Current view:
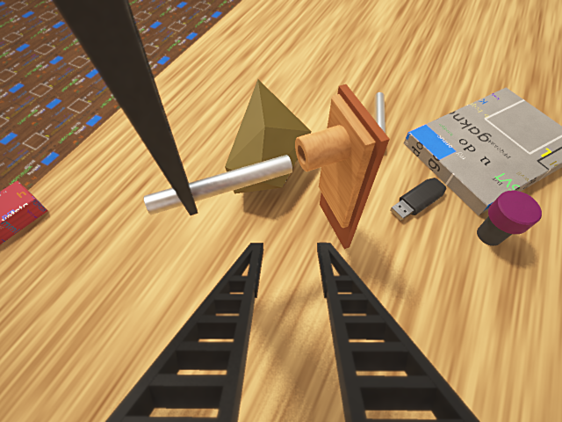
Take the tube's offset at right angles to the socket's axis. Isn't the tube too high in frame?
No
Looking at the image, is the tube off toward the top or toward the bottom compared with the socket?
It's off toward the bottom of the image.
